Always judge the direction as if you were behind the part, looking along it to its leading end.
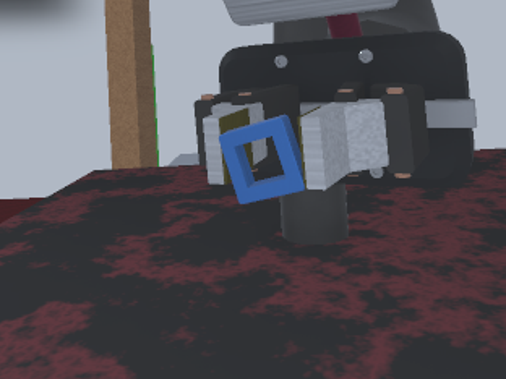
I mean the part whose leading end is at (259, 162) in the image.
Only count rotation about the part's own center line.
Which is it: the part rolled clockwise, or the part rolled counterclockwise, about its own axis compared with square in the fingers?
clockwise
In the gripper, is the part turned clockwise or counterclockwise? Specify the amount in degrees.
14° clockwise
